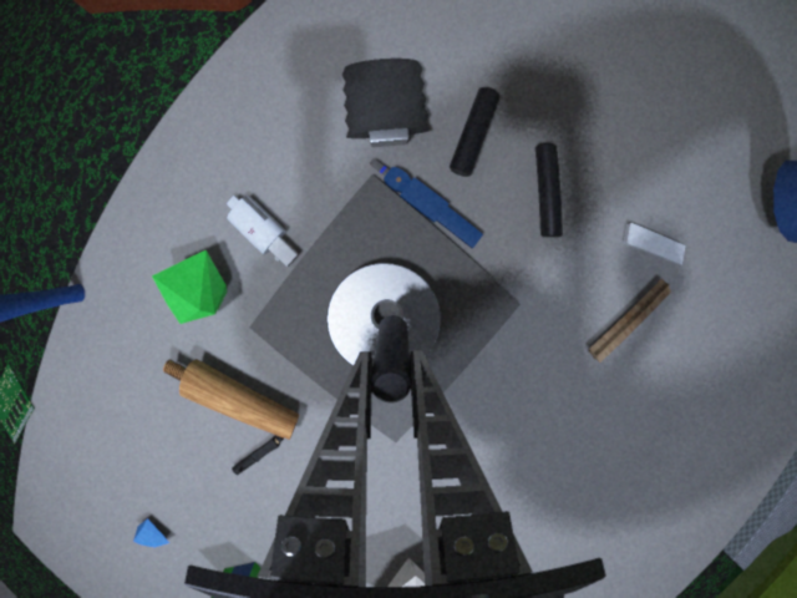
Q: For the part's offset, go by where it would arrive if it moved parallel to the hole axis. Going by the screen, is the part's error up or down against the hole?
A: The error is down on the screen.
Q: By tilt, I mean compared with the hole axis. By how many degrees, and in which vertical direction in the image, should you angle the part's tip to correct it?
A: 9° down
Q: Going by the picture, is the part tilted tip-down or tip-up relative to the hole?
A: tip-up
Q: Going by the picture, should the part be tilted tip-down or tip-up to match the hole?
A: tip-down
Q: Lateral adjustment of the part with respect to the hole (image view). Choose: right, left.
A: Left
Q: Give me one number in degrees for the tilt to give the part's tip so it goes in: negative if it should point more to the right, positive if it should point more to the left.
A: +2°
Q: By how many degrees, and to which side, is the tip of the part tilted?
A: 2° to the right
